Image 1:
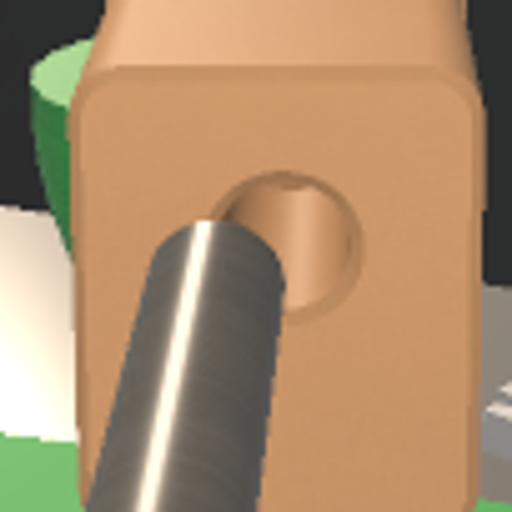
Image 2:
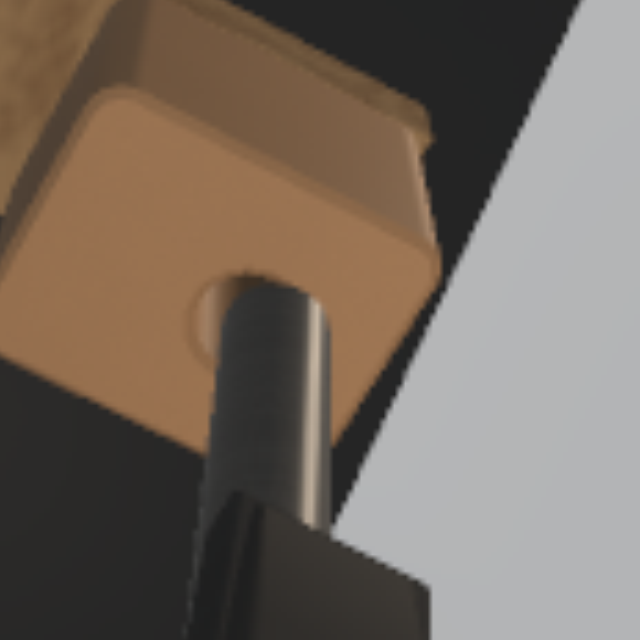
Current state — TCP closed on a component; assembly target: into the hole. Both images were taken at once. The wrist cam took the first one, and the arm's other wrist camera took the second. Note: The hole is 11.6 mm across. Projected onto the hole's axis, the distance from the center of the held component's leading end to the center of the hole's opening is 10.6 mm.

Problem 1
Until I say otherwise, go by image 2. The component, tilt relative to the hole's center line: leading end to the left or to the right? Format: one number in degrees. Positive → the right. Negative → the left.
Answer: 2

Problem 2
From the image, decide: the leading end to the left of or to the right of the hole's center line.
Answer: Right

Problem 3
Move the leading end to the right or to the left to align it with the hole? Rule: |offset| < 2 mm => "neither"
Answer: Left

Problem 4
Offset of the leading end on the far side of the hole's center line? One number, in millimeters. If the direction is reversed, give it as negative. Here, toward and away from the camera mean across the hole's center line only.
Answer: -4.3

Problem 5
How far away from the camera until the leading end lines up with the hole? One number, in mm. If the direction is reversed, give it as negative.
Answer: 4.3

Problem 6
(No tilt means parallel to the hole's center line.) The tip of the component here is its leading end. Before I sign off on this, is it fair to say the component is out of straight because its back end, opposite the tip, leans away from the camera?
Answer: No
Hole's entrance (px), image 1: (283, 249)
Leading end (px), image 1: (215, 285)
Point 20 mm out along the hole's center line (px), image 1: (277, 332)
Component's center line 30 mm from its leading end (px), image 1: (184, 449)
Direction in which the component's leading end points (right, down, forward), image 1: [0.03, -0.29, 0.96]
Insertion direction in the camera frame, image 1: [0.00, -0.24, 0.97]
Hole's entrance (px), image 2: (247, 326)
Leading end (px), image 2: (275, 333)
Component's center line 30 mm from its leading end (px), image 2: (268, 466)
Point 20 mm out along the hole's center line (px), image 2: (246, 413)
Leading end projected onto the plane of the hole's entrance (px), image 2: (274, 291)
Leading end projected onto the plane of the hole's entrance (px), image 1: (221, 243)
